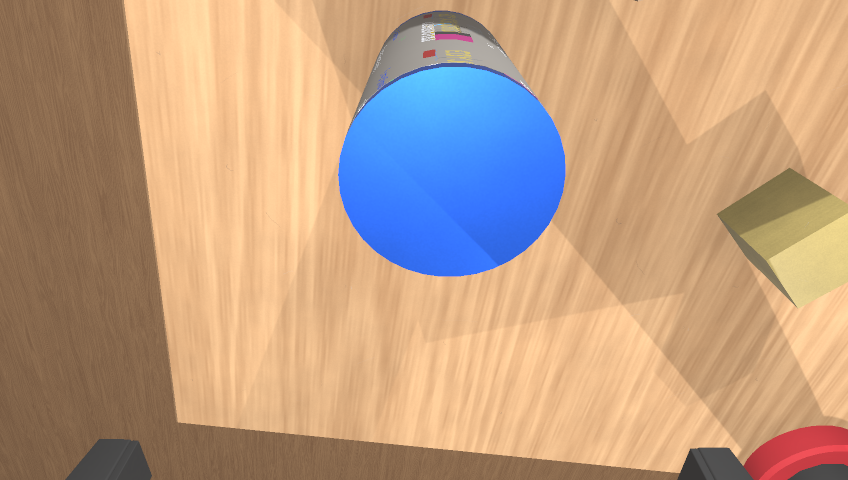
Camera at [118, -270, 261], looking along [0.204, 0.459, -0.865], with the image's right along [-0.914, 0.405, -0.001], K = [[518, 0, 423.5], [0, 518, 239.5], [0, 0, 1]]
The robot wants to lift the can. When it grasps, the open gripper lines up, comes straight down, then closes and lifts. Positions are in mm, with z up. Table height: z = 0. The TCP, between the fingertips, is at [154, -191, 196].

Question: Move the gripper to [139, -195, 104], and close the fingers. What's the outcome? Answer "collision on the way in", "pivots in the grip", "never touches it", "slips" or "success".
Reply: success

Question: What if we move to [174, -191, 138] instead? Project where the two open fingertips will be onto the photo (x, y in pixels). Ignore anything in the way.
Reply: [185, 303] and [532, 309]
